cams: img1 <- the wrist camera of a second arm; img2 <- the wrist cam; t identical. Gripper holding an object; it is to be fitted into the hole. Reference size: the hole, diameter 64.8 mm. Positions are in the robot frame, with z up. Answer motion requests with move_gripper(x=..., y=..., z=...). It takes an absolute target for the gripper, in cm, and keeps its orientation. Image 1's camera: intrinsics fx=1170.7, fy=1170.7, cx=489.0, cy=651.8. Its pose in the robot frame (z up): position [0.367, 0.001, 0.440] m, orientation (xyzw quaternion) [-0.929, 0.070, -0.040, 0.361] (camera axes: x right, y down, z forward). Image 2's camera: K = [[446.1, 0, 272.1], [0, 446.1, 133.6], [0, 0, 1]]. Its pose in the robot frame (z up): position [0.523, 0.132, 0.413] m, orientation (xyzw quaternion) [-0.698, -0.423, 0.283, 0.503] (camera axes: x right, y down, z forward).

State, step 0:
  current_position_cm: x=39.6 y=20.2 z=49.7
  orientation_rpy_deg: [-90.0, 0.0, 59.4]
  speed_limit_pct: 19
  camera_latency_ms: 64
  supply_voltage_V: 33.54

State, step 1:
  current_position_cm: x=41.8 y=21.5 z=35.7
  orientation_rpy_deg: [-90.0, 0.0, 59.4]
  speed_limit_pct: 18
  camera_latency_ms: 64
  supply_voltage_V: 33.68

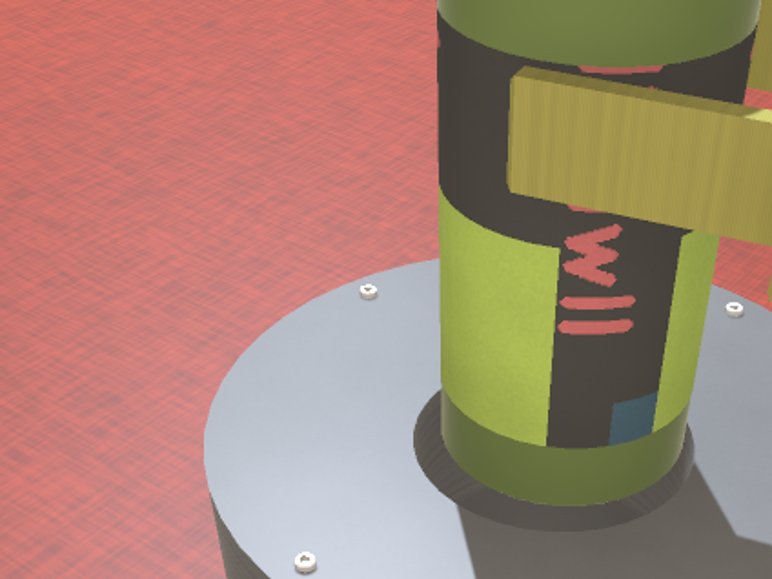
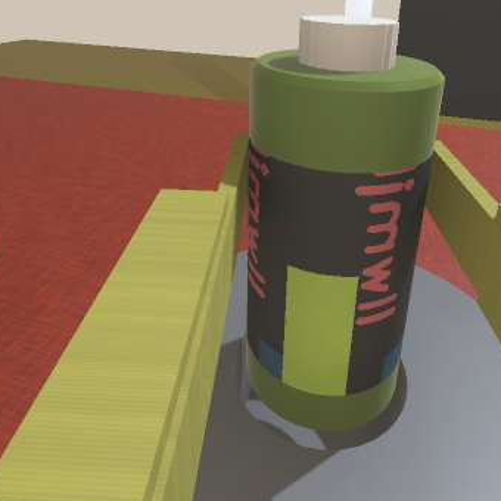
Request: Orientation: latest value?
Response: [-90.0, 0.0, 59.4]
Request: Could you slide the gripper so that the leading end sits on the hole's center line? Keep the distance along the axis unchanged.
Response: move_gripper(x=41.6, y=21.6, z=35.7)
